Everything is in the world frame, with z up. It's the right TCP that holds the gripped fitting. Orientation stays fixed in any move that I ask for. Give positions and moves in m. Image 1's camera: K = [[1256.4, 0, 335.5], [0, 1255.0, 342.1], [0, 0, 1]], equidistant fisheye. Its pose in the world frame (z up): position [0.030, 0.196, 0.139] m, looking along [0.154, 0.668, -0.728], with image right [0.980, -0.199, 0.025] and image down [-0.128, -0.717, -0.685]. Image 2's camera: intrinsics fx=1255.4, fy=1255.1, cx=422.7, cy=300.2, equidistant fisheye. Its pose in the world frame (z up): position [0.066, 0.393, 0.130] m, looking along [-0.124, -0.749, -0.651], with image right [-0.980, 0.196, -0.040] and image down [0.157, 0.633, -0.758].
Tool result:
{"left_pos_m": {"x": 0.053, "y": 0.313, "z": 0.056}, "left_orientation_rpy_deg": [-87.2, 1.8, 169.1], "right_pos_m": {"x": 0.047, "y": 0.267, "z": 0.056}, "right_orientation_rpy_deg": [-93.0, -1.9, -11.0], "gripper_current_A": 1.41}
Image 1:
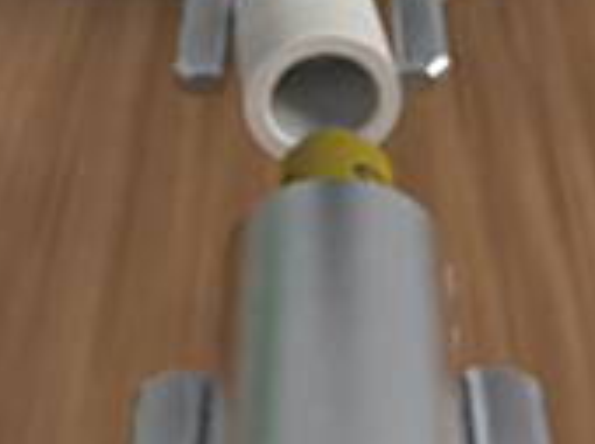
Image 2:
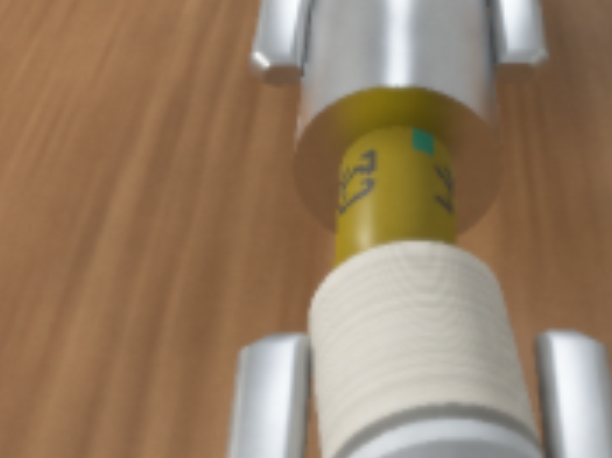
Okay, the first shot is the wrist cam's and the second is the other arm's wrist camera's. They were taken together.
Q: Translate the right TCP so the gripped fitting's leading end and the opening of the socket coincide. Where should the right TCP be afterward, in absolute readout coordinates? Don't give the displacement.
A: {"x": 0.047, "y": 0.275, "z": 0.059}

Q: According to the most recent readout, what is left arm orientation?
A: [-87.2, 1.8, 169.1]
